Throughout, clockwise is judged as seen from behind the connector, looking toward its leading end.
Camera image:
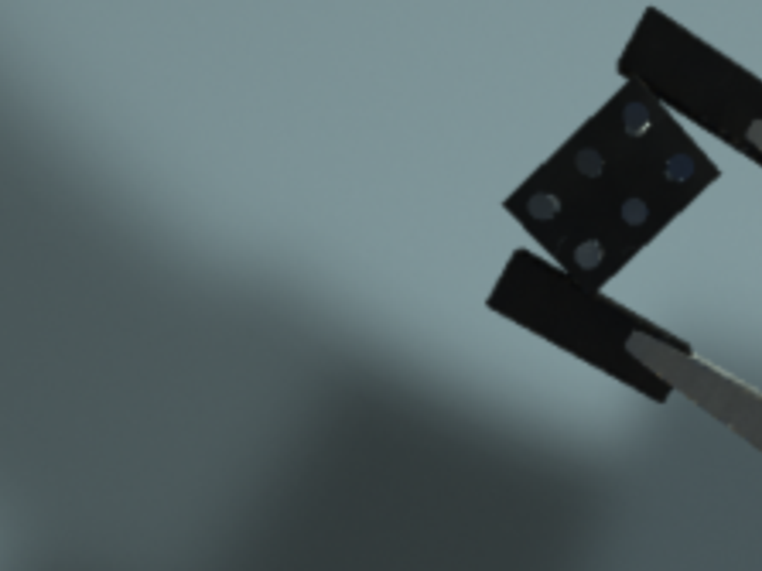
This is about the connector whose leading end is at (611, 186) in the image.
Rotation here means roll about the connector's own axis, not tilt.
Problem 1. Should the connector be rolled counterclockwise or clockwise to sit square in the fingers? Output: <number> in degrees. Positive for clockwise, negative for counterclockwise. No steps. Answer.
17
